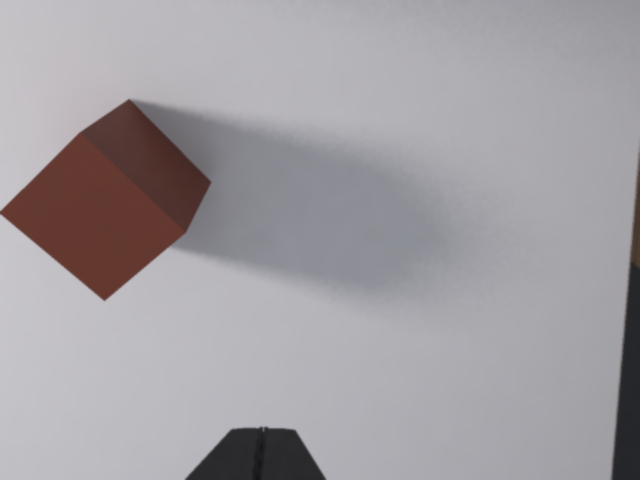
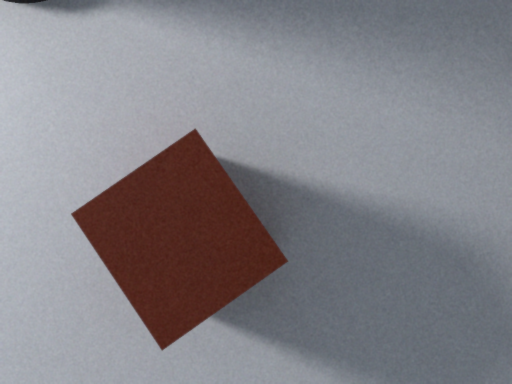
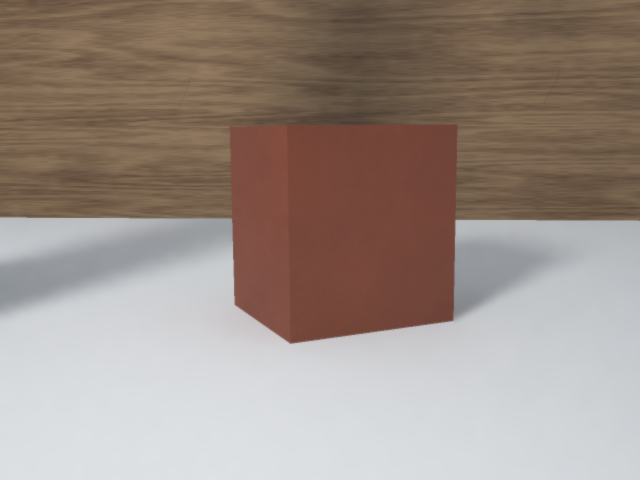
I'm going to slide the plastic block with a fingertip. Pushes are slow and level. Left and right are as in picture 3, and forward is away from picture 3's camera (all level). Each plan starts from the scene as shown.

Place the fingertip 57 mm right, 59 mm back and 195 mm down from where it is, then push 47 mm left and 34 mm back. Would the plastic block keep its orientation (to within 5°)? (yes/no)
no

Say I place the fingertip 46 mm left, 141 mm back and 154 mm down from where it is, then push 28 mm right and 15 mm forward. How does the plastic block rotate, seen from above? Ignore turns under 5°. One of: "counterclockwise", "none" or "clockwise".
counterclockwise

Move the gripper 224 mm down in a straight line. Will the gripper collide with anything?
Yes

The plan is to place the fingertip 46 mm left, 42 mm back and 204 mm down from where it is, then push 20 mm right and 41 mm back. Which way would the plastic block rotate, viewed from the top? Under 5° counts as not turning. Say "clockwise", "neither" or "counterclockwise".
counterclockwise

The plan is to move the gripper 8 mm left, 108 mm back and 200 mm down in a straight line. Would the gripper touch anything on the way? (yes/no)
yes

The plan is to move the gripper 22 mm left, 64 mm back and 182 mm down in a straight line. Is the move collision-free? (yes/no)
no
